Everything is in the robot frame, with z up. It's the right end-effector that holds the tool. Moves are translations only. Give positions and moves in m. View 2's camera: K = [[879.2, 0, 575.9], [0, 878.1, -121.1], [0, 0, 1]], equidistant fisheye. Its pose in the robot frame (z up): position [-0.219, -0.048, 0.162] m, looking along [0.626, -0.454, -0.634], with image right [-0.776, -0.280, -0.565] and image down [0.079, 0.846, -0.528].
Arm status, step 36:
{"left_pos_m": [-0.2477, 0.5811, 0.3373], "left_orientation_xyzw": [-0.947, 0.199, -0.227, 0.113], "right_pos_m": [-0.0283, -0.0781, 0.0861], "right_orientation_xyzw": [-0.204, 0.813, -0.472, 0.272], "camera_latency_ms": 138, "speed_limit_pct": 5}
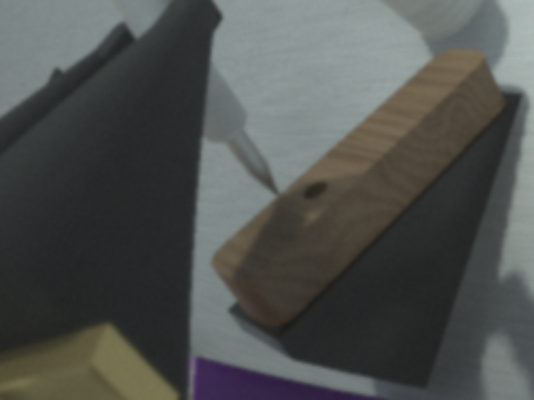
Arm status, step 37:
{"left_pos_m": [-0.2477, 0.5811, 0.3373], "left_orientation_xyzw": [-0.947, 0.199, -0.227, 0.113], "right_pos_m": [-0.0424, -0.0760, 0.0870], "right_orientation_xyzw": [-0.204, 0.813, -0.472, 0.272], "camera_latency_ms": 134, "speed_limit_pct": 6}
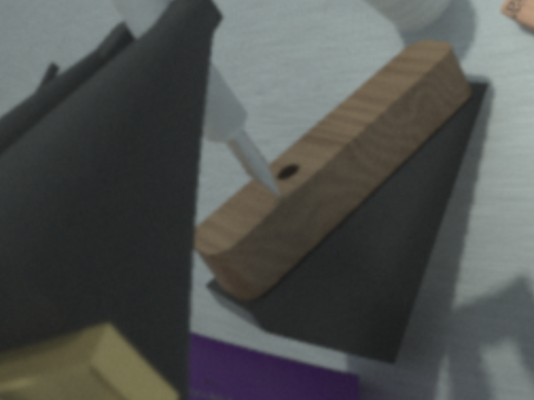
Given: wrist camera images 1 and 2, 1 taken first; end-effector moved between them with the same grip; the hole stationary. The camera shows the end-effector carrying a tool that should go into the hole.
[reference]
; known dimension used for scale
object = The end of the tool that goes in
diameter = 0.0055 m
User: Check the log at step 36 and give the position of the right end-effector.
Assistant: [-0.0283, -0.0781, 0.0861]
